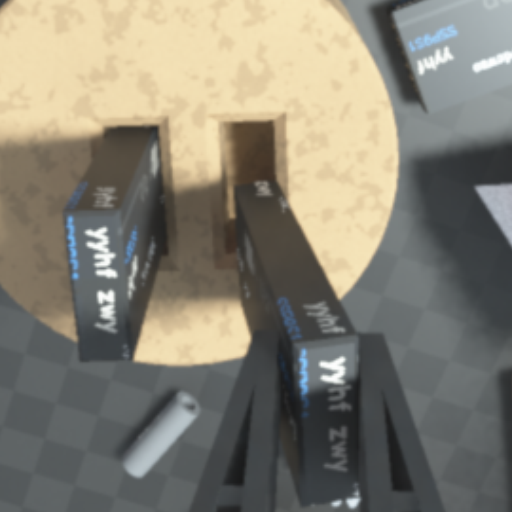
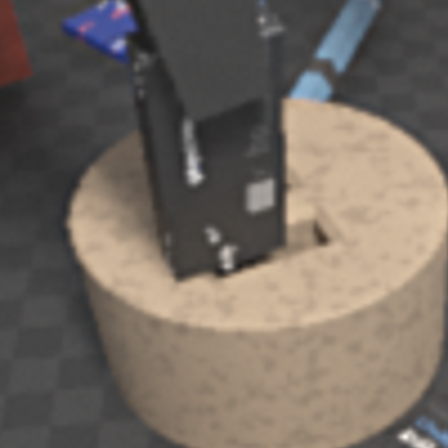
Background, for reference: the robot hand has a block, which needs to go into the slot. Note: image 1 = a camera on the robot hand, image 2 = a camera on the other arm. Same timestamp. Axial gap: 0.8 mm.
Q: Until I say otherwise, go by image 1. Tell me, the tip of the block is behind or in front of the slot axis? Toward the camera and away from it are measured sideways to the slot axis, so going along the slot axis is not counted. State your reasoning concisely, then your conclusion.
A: Image 1: tip at (258, 242), slot at (249, 192)
Image 2: tip at (225, 253), slot at (266, 239)
Let g be the gap along the axis, d the offset away from image 1's camera, and s the offset to the right in image 1
s ≈ 1.9 mm
In image 1 it looks 8.5 mm out along the axis: 0.37 g + 0.93 d - 0.02 s = 8.5
In image 2 it looks -1.9 mm out along the axis: 0.78 g - 0.16 d - 0.61 s = -1.9
Solving: g = 0.9 mm, d = 8.8 mm
Final answer: Behind

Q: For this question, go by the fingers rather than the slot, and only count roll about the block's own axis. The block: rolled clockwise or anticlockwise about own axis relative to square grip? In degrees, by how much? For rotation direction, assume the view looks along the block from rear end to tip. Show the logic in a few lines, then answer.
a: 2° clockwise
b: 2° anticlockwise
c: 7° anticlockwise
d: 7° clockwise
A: Across its tip, its midline runs from (239, 244) to (276, 240)
Square in the fingers, that would run from (239, 243) to (276, 240)
So it's rolled about 2° anticlockwise
Final answer: b

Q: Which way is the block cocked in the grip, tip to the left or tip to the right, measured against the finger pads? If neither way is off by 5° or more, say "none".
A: Left

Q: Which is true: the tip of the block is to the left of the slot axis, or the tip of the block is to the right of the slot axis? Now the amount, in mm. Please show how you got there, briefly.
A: Tip at (258, 242), slot at (249, 192)
Gap along the axis ≈ 0.8 mm
Pushed straight in, it lands at (258, 240)
Its miss has a component of 10.9 px to the right
Scale that way ≈ 5.76 px/mm
Offset = 10.9 / 5.76 = 1.9 mm
Final answer: 1.9 mm right

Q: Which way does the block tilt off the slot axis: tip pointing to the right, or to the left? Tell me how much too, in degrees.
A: 10° left

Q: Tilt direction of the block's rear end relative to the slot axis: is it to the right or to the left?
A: Right

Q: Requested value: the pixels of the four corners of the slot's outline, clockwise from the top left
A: (217, 125), (274, 123), (279, 256), (224, 258)

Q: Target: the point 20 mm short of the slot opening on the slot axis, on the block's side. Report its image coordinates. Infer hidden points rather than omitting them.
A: (246, 242)

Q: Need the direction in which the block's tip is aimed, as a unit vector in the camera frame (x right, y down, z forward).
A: [-0.17, -0.27, 0.95]

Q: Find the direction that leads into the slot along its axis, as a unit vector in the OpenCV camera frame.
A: [0.01, -0.27, 0.96]

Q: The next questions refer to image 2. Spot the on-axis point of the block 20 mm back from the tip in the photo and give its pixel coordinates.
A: (218, 178)

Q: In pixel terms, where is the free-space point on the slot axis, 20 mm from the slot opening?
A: (256, 154)

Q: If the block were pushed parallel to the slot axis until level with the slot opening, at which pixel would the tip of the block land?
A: (225, 256)

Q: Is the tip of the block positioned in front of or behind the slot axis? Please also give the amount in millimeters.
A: 3.8 mm in front

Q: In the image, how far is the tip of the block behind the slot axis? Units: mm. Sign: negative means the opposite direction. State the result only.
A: -3.8
